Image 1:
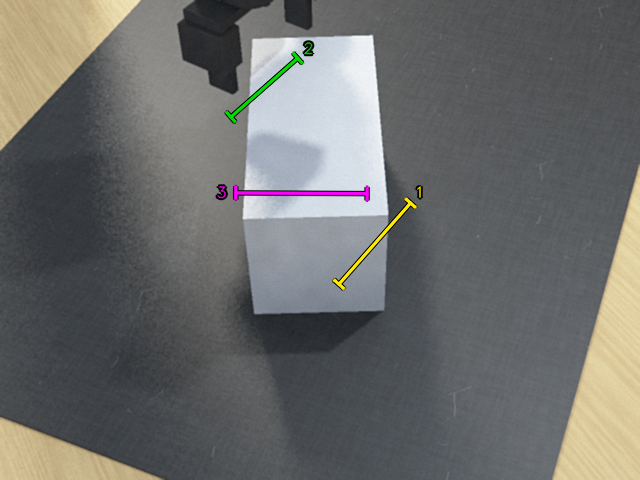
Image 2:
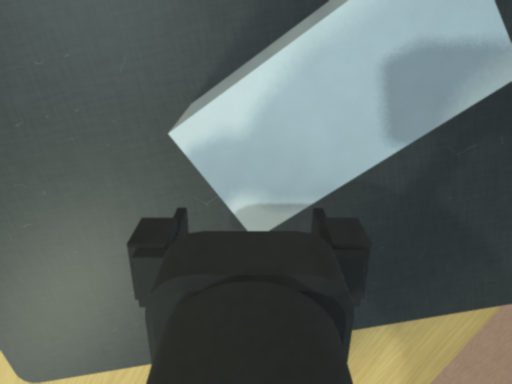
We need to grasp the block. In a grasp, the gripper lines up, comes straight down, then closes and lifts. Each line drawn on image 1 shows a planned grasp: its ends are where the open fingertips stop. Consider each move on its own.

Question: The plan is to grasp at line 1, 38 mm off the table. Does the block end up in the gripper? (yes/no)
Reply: no

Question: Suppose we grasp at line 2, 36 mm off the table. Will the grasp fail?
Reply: Yes
